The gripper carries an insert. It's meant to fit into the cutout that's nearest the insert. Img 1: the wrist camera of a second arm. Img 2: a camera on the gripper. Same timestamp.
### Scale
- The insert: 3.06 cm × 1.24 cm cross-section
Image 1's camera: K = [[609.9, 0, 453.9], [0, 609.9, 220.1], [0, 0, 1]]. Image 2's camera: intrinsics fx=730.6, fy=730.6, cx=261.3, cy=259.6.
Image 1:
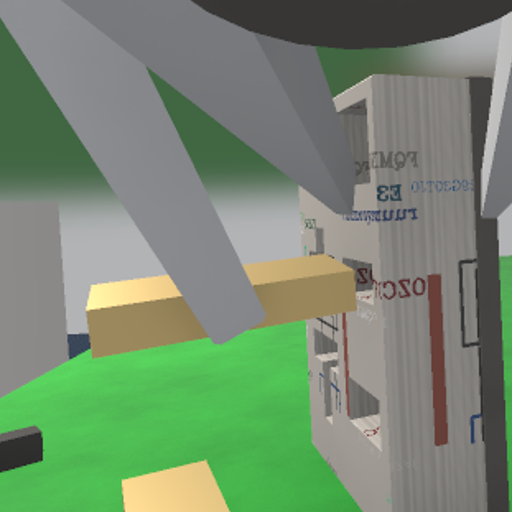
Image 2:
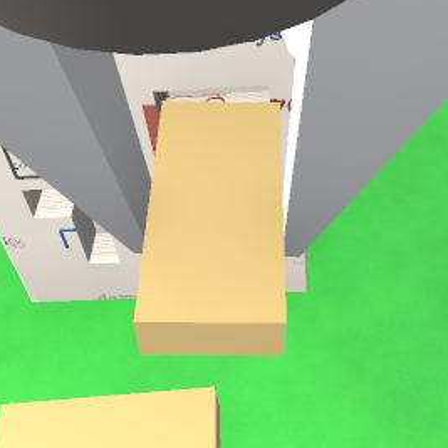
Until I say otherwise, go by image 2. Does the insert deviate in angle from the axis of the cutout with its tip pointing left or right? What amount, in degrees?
Left, 1°

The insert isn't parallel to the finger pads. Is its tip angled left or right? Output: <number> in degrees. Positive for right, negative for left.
-1

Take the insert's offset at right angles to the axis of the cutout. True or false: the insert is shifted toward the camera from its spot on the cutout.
True

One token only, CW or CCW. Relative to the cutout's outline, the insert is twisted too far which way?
CW

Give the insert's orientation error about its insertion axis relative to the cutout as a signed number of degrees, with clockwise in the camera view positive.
6°

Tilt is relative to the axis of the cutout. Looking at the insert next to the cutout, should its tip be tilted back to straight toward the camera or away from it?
Its tip should be tilted back away from the camera.

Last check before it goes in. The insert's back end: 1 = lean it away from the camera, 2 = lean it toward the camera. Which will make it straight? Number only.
2
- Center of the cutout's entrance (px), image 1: (357, 279)
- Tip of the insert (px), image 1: (339, 280)
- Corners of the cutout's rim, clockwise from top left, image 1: (342, 257), (371, 263), (373, 305), (344, 293)
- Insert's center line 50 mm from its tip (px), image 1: (168, 307)
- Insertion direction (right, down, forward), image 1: [0.89, -0.06, 0.46]
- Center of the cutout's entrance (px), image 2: (213, 108)
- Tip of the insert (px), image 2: (221, 120)
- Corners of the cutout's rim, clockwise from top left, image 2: (152, 91), (268, 85), (271, 123), (161, 129)
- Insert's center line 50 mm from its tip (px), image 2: (214, 268)
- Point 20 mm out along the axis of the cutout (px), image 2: (208, 155)
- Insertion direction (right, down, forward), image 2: [0.01, -0.75, 0.66]
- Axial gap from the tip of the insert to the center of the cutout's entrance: 7 mm
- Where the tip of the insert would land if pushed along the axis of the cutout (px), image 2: (222, 105)
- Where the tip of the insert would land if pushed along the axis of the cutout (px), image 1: (359, 278)
